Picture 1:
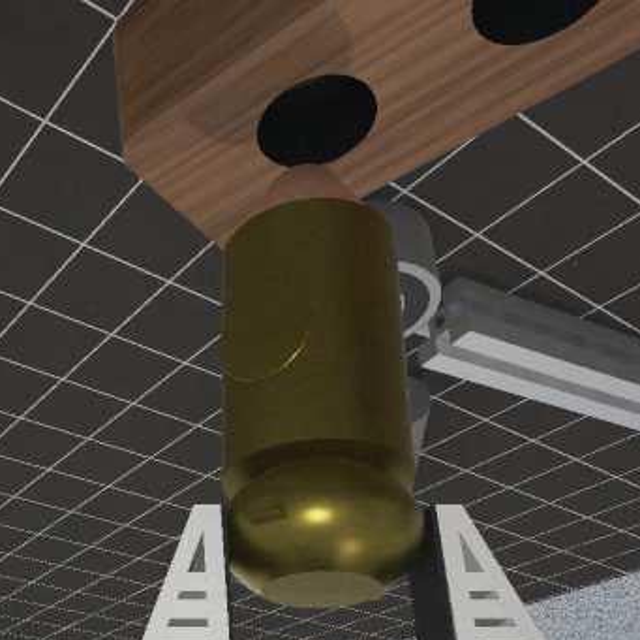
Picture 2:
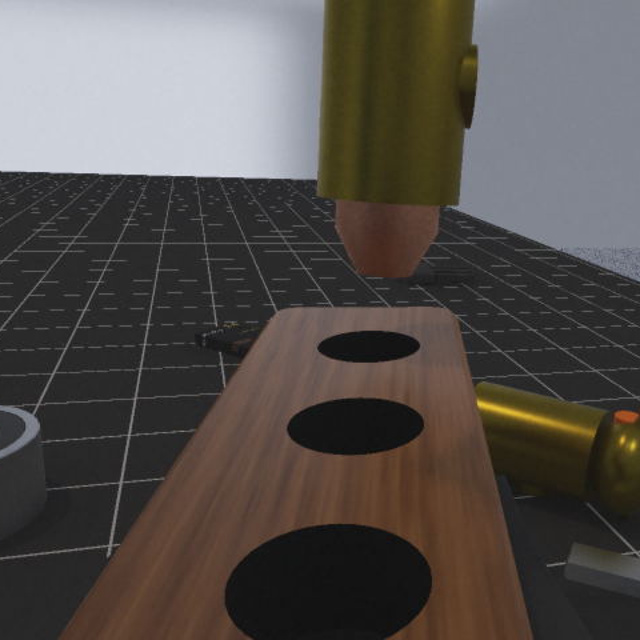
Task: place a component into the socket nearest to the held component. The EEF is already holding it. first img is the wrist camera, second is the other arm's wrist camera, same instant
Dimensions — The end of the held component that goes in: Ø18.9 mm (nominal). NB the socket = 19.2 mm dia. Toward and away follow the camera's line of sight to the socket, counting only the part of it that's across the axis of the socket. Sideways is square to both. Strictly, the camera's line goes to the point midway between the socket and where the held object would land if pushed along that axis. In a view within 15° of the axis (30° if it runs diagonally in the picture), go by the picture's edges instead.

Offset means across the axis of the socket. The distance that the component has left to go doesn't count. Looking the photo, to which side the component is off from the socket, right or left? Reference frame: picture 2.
Right
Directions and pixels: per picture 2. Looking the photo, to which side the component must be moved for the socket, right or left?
Left
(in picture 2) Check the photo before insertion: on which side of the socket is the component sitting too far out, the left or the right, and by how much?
The right, 3 mm
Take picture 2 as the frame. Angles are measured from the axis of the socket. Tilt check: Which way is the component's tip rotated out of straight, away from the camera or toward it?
The tip is rotated 4° toward the camera.
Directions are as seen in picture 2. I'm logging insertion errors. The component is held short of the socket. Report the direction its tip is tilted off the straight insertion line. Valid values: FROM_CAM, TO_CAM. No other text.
TO_CAM
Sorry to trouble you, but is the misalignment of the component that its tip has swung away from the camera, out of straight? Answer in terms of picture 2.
No
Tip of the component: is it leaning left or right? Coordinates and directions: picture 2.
Left.
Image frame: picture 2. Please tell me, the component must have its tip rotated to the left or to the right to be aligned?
To the right.
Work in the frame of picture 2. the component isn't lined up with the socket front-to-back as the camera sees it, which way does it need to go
forward, toward the camera
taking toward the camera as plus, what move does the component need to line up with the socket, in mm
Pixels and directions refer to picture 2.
+3 mm
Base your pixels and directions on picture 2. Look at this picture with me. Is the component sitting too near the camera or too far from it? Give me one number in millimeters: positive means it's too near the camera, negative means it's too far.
-3 mm
